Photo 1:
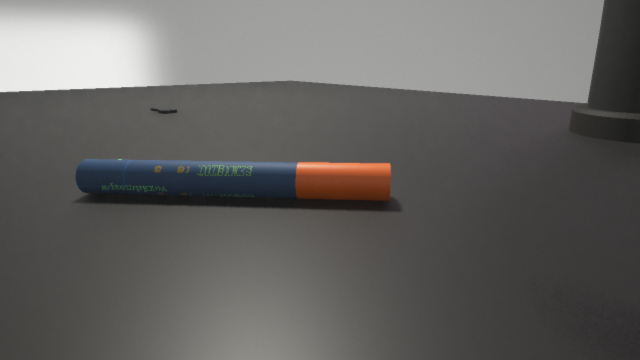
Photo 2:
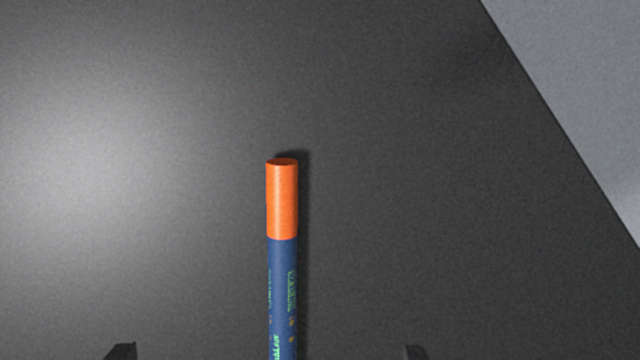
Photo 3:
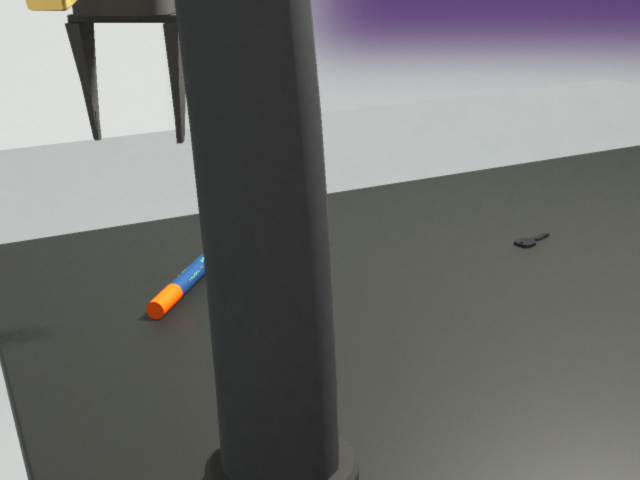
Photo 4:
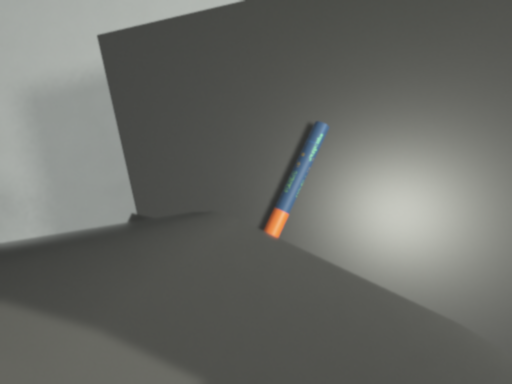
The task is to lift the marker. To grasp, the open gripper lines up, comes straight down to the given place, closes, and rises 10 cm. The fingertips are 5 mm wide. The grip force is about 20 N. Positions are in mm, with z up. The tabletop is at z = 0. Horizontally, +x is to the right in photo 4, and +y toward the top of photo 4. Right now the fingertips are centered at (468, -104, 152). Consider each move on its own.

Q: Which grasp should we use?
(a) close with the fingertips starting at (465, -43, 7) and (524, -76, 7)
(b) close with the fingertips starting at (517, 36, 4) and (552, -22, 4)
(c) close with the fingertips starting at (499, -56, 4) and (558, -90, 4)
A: (a)

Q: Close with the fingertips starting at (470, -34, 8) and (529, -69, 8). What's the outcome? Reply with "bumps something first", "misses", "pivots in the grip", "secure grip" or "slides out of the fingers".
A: secure grip

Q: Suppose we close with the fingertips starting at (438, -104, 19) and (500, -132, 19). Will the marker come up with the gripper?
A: No

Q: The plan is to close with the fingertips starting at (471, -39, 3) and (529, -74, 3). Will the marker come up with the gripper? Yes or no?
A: Yes

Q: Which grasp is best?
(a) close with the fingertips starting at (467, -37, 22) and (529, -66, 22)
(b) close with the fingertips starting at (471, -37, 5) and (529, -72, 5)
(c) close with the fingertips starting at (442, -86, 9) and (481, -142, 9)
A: (b)

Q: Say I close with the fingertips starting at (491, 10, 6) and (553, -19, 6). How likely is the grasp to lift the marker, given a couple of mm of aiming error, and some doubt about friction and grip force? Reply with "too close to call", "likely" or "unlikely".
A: likely

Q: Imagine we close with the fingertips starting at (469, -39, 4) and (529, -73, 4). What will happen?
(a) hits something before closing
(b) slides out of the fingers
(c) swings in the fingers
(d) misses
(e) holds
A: e
